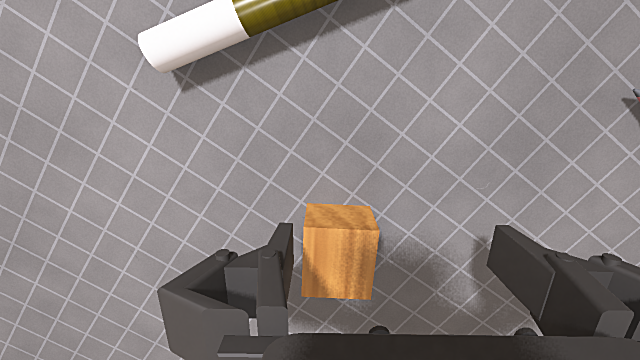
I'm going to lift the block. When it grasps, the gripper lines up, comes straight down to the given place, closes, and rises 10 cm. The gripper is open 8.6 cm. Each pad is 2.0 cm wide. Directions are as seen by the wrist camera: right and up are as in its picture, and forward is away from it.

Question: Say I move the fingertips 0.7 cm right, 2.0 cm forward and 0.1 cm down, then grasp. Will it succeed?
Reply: No

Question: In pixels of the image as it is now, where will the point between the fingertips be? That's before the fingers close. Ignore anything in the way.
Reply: (395, 238)

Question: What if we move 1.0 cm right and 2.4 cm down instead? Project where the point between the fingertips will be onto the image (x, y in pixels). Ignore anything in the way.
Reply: (414, 299)

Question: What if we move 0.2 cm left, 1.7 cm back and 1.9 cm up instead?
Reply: (397, 205)
